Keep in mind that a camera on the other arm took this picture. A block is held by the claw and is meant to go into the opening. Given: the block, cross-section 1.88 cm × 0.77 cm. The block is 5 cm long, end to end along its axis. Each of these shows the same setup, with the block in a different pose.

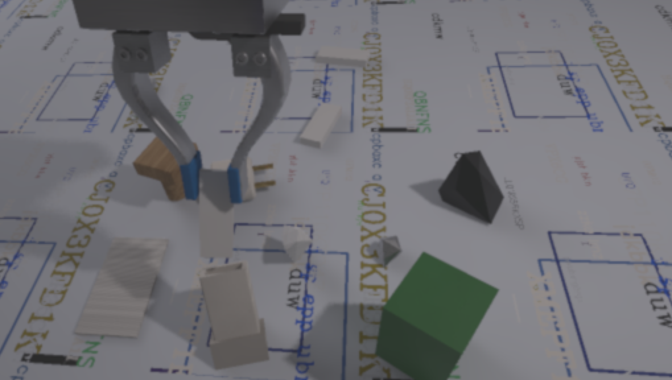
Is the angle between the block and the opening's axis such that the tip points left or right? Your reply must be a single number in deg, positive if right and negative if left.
-12
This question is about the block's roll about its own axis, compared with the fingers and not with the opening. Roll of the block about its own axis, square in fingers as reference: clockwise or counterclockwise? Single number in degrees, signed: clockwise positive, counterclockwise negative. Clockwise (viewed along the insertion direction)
-13
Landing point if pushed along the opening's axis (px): [220, 270]

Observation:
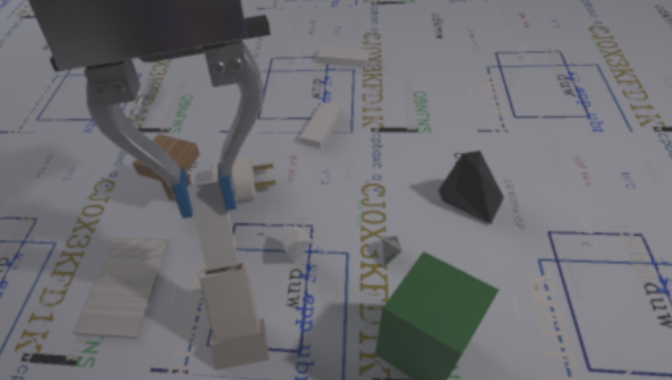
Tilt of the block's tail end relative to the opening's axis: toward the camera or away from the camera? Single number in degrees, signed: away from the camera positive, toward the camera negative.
0
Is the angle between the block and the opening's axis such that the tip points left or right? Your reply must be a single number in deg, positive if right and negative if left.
0
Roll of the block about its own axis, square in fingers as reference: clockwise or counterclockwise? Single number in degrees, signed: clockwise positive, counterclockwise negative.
0
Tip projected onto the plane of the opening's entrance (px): [223, 268]

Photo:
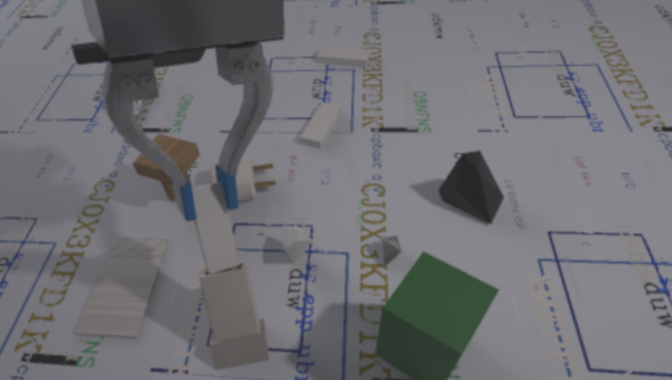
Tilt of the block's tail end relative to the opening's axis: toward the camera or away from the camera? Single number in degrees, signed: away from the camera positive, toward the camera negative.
3
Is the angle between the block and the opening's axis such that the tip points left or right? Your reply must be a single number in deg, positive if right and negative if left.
1
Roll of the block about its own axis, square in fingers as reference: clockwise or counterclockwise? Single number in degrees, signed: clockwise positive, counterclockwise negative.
0
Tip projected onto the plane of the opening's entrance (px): [223, 268]

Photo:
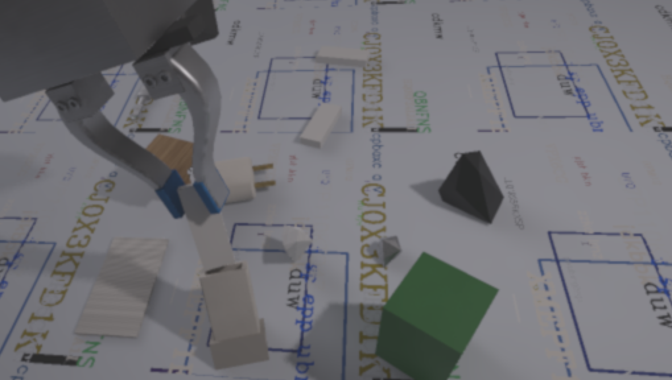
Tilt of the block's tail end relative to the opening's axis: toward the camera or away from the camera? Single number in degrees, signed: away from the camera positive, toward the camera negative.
-3
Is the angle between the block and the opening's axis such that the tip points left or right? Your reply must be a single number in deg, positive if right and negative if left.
5
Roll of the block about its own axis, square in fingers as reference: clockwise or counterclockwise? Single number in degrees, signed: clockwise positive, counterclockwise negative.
-31
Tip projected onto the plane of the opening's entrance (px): [220, 269]

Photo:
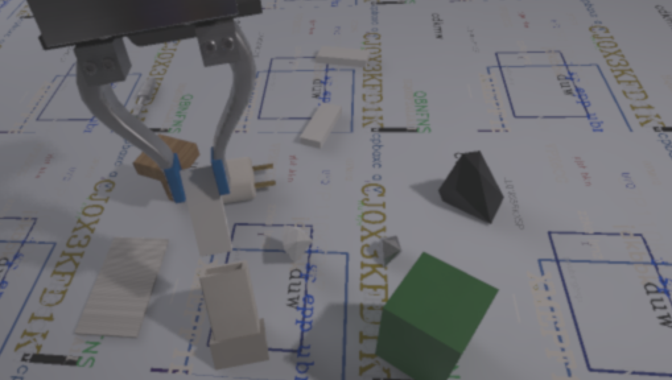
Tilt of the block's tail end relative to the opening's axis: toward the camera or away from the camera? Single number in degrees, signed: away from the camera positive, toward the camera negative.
0
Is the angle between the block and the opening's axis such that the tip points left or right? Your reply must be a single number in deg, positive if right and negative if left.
0
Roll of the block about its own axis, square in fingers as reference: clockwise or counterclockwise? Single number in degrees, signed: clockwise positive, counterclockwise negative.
0
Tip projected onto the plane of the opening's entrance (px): [220, 269]

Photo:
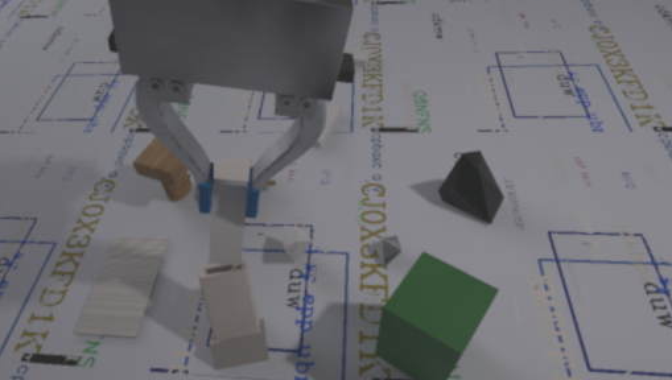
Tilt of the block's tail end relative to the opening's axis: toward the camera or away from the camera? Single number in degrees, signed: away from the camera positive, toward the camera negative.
-16
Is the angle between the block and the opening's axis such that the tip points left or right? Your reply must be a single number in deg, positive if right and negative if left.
-14
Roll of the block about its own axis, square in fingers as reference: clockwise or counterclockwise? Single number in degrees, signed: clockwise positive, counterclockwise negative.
-2
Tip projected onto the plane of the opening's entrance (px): [226, 267]

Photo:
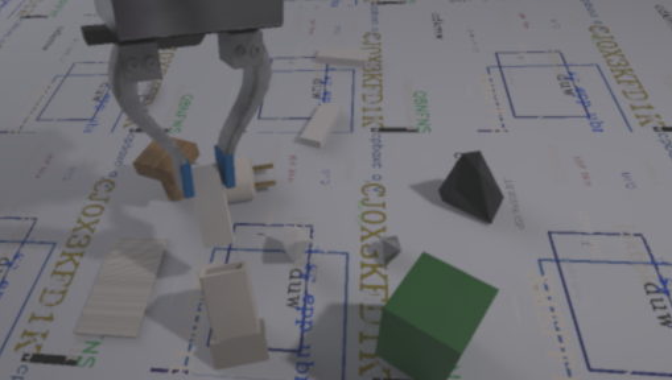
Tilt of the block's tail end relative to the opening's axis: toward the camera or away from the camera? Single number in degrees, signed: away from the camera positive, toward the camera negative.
0
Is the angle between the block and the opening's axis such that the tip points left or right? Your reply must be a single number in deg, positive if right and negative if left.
0
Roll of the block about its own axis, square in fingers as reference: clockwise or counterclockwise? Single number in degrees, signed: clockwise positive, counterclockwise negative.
23
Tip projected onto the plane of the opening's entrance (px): [223, 259]

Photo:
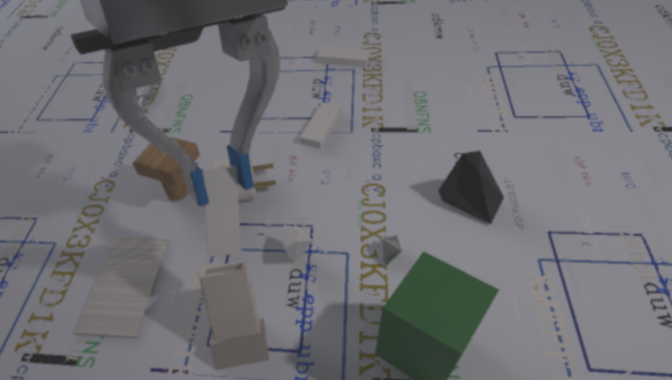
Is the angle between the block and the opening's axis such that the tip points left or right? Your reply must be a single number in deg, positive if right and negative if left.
-8
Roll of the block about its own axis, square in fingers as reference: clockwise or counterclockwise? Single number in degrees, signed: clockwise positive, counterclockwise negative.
5
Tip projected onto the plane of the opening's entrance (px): [227, 267]
